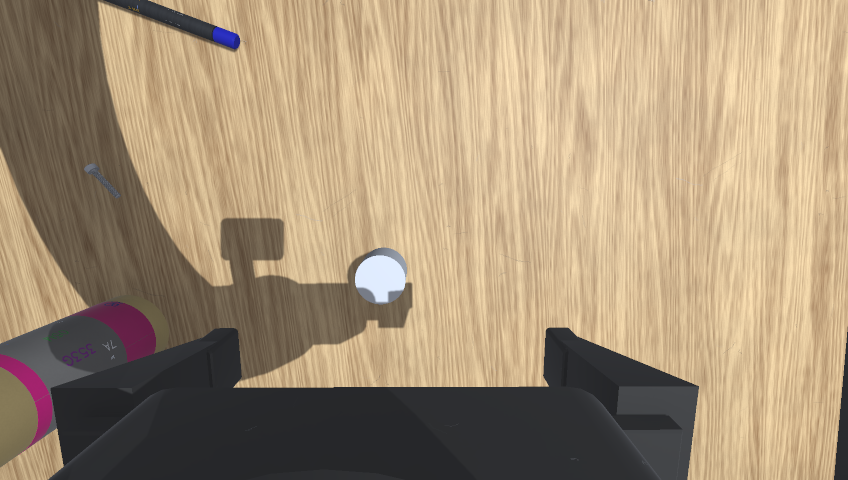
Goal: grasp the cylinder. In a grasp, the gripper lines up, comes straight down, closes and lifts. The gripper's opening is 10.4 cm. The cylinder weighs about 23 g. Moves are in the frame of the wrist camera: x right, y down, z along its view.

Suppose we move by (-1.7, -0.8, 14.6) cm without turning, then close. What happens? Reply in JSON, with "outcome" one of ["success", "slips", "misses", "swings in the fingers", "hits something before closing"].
{"outcome": "success"}

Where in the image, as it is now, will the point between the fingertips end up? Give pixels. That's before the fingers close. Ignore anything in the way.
(384, 282)

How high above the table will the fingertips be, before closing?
1.4 cm

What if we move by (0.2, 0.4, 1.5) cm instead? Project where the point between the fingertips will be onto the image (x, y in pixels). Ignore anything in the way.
(401, 351)

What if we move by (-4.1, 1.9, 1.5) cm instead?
(287, 391)

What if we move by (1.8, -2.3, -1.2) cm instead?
(446, 290)

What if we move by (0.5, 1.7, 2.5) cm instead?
(409, 378)

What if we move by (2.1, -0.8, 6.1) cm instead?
(443, 302)

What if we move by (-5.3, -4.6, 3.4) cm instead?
(275, 223)

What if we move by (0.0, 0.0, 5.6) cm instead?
(401, 320)

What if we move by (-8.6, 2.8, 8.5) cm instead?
(250, 359)
